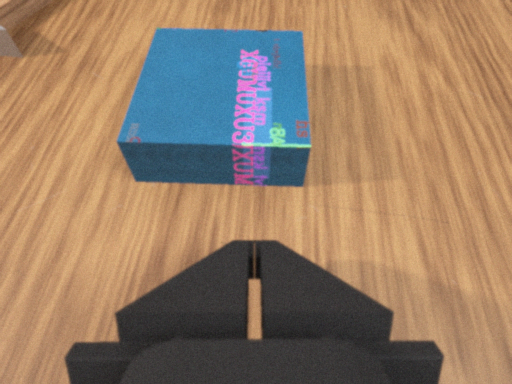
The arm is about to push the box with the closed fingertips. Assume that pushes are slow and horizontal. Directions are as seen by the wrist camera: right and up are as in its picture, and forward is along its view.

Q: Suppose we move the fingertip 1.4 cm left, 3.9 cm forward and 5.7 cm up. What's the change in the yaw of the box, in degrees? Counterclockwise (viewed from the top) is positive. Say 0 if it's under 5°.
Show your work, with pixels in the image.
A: The push goes from (254, 250) to (230, 134).
In the image, it goes mostly up.
The center of mass is at (224, 101). Projected to the push's height, it's at (223, 92).
The push's line passes through the center of mass.
Pushing up, through the center of mass, slides it with almost no turn.
Answer: 0

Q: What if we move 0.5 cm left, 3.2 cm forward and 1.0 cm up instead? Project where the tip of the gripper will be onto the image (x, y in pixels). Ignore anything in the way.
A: (245, 220)

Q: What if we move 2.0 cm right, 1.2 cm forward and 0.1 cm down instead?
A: (297, 248)

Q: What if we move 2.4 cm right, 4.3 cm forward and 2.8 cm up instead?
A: (298, 188)

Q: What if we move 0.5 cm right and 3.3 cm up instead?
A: (266, 175)
